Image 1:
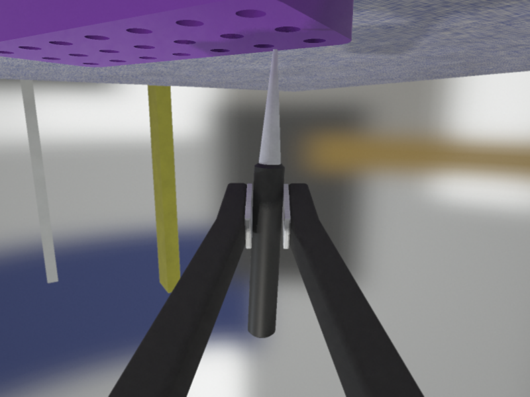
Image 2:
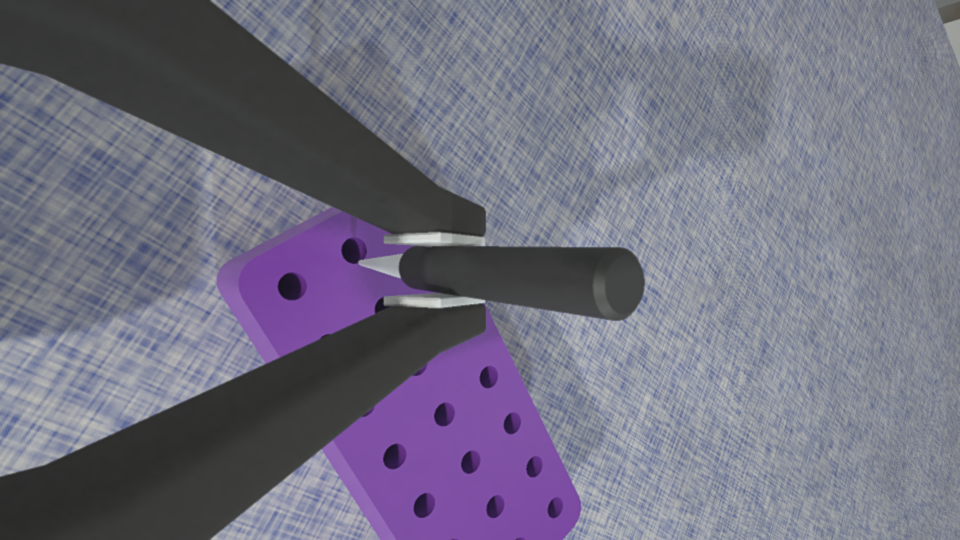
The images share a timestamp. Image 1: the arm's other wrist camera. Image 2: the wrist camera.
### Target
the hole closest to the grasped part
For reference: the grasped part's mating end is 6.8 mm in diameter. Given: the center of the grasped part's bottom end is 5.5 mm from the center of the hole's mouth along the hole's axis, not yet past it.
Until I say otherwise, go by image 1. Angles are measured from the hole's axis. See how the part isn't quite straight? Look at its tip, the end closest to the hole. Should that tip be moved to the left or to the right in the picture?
Left
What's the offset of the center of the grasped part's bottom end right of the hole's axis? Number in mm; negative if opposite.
-3.4
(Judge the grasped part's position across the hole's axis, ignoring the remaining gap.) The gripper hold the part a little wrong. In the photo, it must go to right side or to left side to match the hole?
Right side
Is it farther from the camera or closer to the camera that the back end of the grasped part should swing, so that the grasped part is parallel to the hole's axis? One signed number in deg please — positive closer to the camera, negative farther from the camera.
0
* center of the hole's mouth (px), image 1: (287, 29)
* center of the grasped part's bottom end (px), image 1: (275, 49)
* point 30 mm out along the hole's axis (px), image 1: (285, 135)
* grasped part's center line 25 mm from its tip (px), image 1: (271, 136)
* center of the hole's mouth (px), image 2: (354, 250)
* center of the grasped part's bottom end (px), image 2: (360, 262)
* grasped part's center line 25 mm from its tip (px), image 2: (400, 266)
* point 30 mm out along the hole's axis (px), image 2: (400, 246)
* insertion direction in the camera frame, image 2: [-0.56, 0.00, 0.83]
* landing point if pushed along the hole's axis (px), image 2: (353, 262)
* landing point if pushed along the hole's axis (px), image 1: (275, 29)
